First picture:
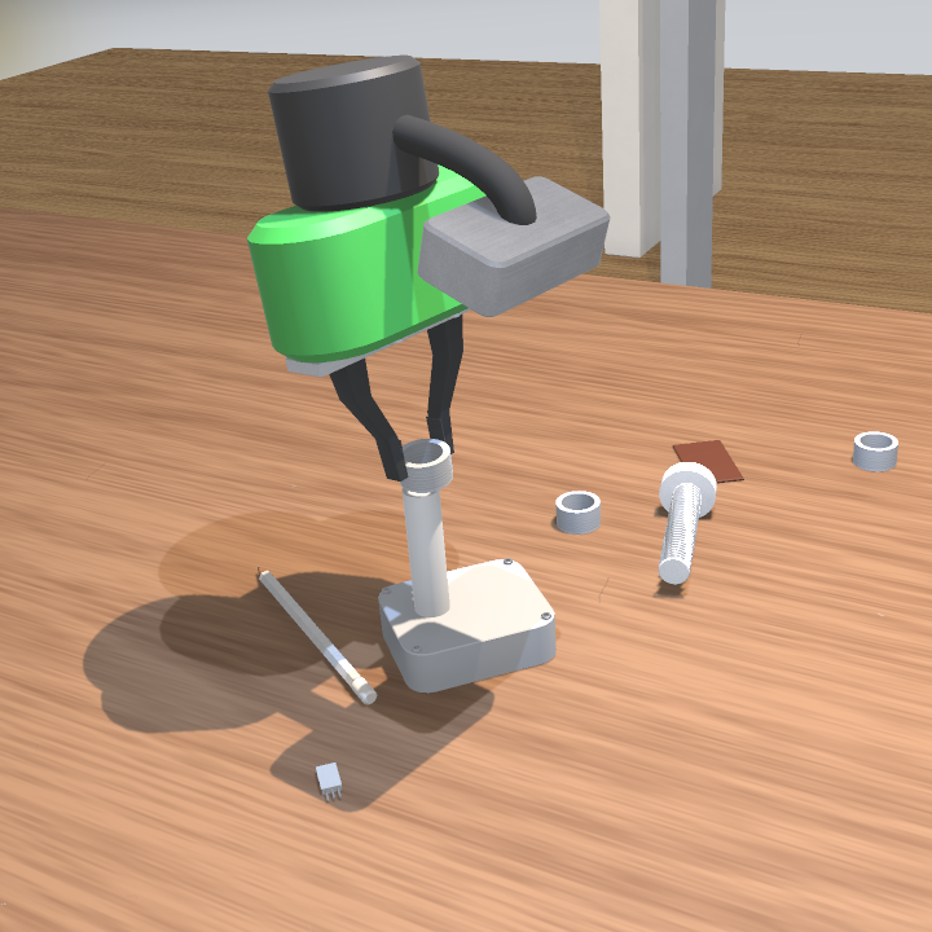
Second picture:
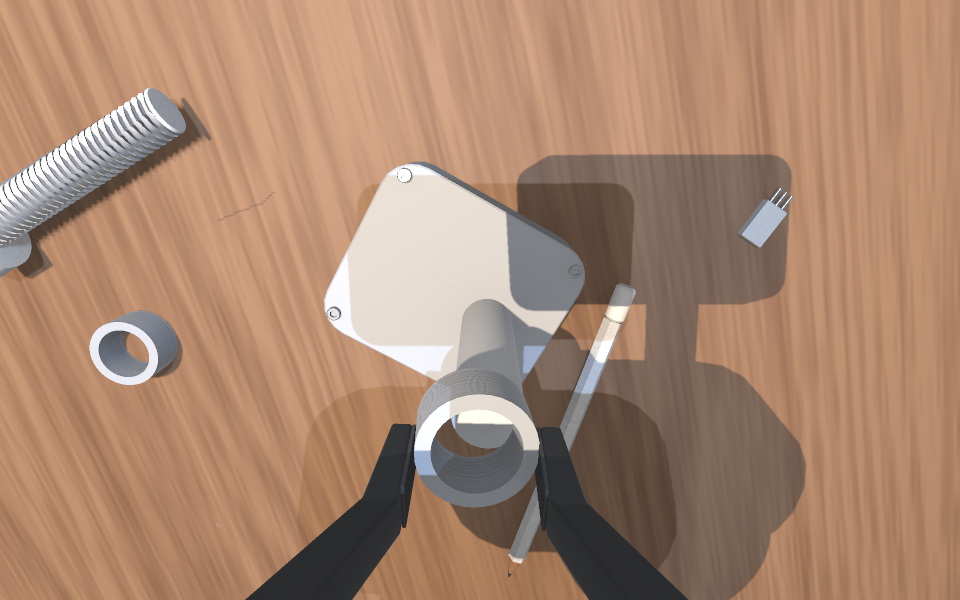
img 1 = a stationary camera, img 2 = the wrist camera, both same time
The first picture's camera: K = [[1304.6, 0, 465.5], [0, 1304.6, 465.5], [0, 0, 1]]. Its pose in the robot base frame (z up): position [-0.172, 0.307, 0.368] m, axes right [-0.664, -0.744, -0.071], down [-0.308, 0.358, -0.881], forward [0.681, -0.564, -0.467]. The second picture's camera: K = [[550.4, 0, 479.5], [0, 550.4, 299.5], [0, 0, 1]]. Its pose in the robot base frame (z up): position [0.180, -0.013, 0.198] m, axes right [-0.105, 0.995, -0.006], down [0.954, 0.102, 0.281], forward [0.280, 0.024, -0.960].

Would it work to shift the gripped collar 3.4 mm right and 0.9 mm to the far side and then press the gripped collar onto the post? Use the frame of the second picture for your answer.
No. Swing the gripped collar's tail end 5 deg left, pivoting on its leading end. Then make that move, and guide it straight on.
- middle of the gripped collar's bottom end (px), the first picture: (426,478)
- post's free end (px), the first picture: (420,488)
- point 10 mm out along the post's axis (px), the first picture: (418,468)
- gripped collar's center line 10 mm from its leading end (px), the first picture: (423,459)
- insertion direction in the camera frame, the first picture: [0.07, 0.88, 0.47]
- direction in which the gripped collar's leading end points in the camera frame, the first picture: [0.10, 0.84, 0.53]
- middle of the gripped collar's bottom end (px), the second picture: (473,419)
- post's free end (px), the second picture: (488,415)
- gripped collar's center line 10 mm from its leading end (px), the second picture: (476,443)
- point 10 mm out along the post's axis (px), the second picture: (488,438)
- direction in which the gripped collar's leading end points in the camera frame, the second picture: [-0.07, -0.26, 0.96]
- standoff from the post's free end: 3.8 mm
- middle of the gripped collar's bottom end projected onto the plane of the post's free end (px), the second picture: (473,411)
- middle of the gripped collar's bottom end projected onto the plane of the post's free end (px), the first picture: (427,485)

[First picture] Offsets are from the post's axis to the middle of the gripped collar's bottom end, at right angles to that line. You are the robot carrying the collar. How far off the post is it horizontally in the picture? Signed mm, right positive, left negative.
+3.1 mm

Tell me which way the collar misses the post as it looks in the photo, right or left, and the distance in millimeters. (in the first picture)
Right, 3.1 millimeters
